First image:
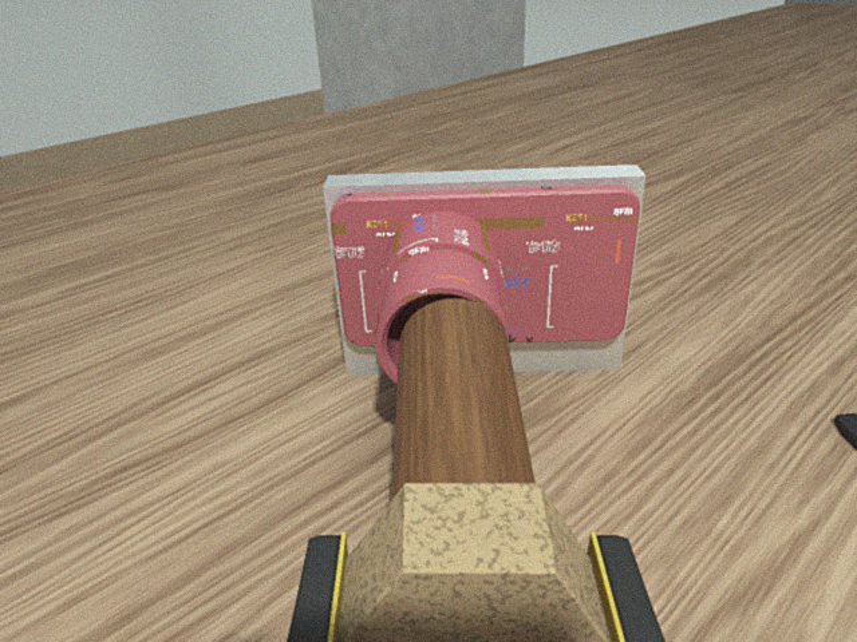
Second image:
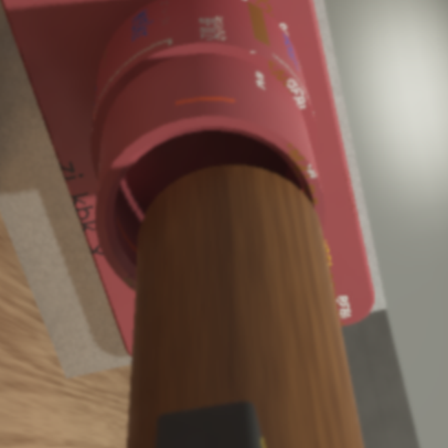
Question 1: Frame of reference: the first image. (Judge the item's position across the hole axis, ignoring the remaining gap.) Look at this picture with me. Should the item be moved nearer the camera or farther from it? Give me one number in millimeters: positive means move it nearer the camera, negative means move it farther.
-2.6 mm

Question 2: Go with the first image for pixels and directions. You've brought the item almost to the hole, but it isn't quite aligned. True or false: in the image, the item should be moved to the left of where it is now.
True
